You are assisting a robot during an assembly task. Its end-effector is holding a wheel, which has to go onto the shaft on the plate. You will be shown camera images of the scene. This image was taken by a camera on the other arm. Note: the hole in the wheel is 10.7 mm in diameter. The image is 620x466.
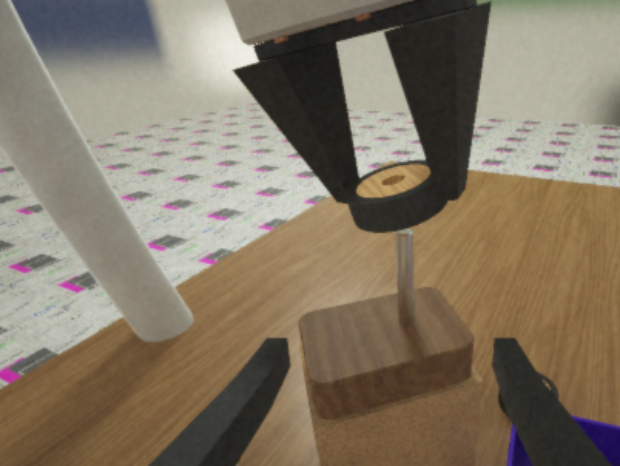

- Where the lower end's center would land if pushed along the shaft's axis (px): (402, 231)
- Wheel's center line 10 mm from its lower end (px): (395, 188)
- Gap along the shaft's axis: 1.18 cm

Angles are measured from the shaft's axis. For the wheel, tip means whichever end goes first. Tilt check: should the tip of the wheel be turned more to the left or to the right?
left

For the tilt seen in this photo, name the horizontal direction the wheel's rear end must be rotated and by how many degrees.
Right, 13°
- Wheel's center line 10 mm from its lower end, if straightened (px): (400, 187)

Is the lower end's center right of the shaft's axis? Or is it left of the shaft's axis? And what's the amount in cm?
Left, 0.10 cm
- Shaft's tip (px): (404, 230)
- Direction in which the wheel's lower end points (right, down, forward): [0.25, 0.83, 0.50]
